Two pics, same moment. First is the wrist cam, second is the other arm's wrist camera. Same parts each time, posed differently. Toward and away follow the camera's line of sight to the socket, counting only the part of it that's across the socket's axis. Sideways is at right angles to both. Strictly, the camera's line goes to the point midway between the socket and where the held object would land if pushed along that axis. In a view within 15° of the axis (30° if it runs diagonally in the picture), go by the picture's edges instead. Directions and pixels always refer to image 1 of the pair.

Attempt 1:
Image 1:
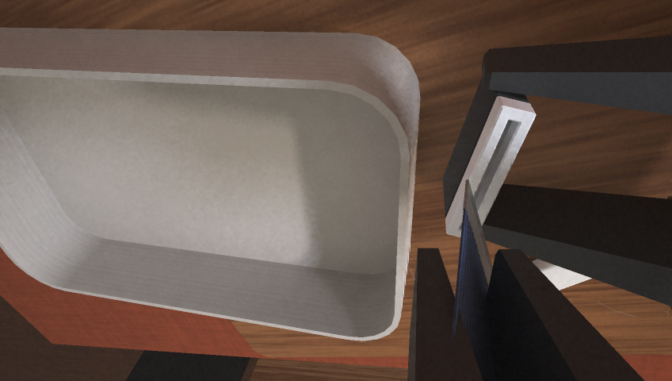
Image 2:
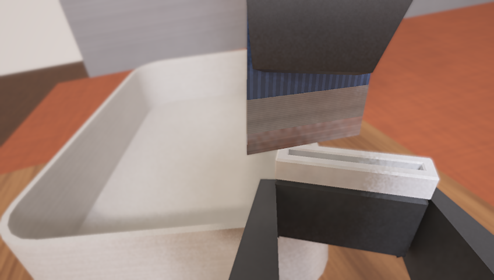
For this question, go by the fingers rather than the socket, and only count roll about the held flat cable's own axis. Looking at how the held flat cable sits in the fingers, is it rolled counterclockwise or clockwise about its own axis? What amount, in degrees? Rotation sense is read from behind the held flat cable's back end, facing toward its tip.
counterclockwise, 21.0°

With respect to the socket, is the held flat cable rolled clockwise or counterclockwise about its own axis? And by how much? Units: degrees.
counterclockwise, 33.1°

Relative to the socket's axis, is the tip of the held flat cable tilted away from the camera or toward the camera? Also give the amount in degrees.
away, 3.8°

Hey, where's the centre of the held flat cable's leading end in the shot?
(481, 231)

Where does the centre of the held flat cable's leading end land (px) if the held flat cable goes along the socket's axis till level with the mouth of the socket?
(479, 220)

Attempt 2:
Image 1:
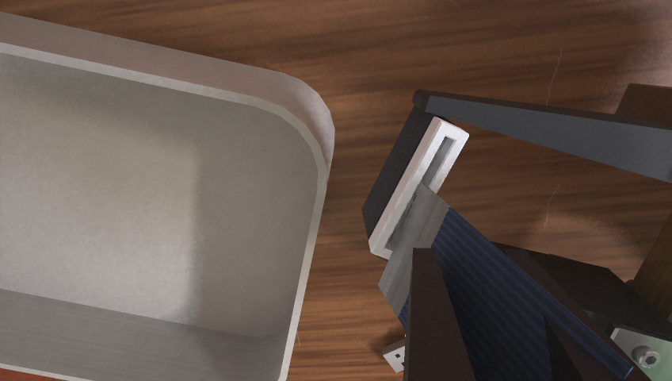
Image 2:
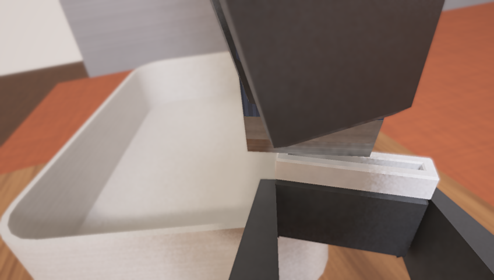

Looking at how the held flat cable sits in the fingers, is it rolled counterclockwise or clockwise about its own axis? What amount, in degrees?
clockwise, 20.5°

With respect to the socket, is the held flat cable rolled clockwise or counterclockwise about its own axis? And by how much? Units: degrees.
counterclockwise, 5.8°

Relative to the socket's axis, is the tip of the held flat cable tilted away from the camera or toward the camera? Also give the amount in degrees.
toward, 11.9°

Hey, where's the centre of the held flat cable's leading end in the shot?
(400, 236)

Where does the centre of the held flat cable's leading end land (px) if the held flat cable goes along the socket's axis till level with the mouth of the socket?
(399, 235)
